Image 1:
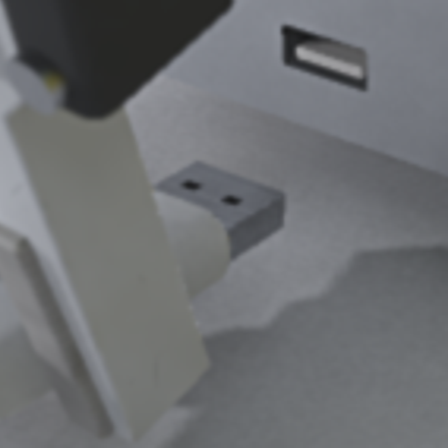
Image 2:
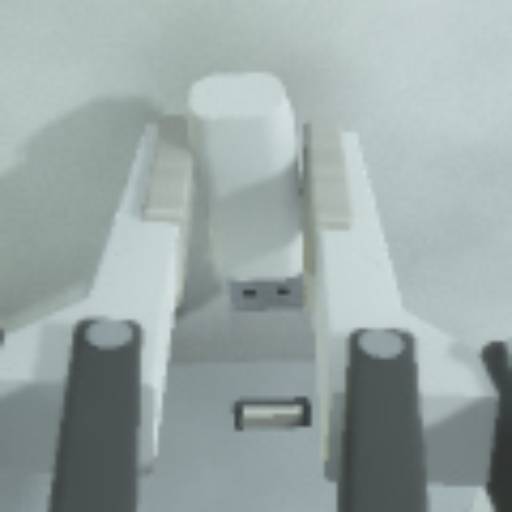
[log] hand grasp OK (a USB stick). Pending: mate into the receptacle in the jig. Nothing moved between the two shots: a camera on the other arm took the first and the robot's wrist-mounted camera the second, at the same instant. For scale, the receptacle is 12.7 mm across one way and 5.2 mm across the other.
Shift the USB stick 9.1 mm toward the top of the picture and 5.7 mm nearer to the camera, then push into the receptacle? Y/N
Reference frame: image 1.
No. Tilt the USB stick's tail end 10° further from the camera, pivoting on its leading end. Twist it 4° anticlockwise, as seen from its tail end. Then make that move, and guide it straight in.
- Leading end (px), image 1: (240, 193)
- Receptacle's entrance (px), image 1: (324, 57)
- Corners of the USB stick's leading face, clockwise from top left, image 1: (196, 159), (287, 192), (284, 228), (194, 195)
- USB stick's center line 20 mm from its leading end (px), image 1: (128, 261)
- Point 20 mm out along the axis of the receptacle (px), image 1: (200, 118)
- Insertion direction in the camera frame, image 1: [0.59, -0.40, 0.70]
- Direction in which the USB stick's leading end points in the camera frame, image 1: [0.47, -0.37, 0.80]
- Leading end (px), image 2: (269, 298)
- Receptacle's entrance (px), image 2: (272, 413)
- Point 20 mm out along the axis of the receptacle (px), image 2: (279, 339)
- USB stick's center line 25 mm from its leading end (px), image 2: (254, 206)
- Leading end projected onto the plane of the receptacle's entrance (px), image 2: (264, 355)
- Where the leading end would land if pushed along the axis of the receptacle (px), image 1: (331, 143)

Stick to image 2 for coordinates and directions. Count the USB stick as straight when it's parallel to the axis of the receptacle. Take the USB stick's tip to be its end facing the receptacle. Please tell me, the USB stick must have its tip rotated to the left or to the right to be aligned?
To the left.

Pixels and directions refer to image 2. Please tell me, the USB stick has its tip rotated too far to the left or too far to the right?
Too far to the right.

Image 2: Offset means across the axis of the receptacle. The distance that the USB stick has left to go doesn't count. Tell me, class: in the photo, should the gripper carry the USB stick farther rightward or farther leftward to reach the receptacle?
It should carry it farther rightward.

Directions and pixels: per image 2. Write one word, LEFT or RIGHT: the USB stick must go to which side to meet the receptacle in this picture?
RIGHT
